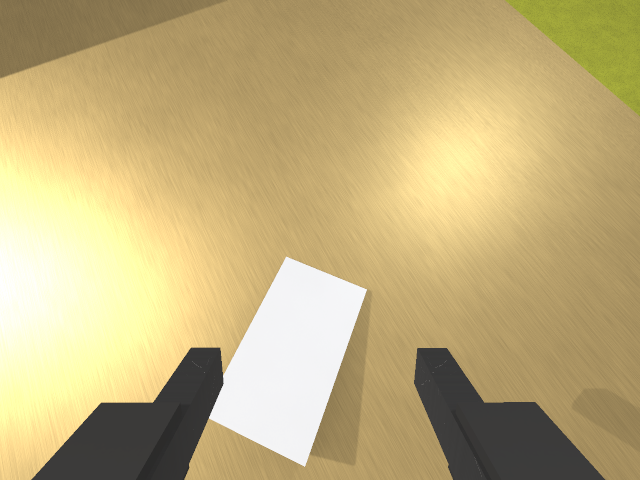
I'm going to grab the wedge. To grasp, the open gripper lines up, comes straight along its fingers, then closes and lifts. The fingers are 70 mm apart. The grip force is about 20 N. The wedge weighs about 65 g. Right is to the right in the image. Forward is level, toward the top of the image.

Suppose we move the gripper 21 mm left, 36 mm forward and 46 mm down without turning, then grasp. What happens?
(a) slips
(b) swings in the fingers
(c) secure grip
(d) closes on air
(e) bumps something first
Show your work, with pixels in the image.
Open fingertips: [217, 289] and [344, 289]
Their height above the table: 39 mm
Way in: clear.
Between the pads: nothing. They close 34 mm to the side of it.
Answer: d

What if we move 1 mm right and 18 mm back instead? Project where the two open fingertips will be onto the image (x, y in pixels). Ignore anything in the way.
[222, 418] and [423, 418]

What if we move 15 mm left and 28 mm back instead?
[168, 453] and [378, 453]

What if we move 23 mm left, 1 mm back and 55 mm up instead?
[25, 378] and [381, 378]

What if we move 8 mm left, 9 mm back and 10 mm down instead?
[207, 386] and [387, 386]

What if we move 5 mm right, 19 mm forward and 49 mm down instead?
[263, 321] and [392, 321]

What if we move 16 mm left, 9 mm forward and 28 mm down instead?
[209, 339] and [360, 340]

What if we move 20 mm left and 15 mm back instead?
[161, 409] and [362, 409]
